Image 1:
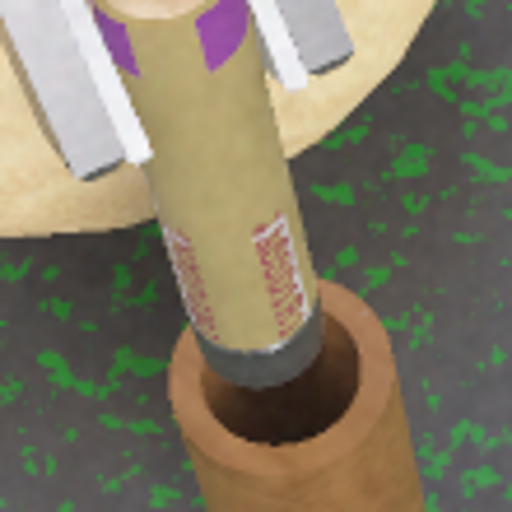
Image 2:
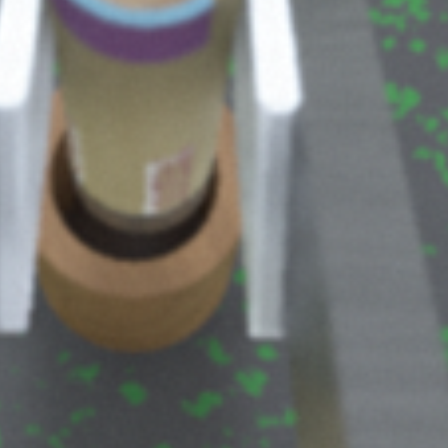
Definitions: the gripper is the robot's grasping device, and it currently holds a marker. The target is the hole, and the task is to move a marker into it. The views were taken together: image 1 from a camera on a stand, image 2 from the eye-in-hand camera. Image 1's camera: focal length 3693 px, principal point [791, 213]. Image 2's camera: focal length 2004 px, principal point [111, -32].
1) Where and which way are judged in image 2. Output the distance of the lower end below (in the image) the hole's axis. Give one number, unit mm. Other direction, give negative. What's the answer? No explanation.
1
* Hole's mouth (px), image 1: [281, 373]
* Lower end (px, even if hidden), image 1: [262, 334]
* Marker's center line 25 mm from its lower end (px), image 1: [228, 213]
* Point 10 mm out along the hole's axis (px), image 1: [268, 328]
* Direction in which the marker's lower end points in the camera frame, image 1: [0.00, 0.48, 0.88]
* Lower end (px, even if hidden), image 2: [141, 164]
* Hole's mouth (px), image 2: [134, 177]
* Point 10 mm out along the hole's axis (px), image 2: [134, 155]
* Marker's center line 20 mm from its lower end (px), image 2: [142, 113]
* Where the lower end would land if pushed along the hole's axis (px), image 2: [141, 183]
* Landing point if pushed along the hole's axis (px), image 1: [273, 372]

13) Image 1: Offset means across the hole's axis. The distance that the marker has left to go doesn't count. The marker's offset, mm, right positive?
-1 mm

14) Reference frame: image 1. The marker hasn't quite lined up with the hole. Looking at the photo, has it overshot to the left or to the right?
It has overshot to the left.
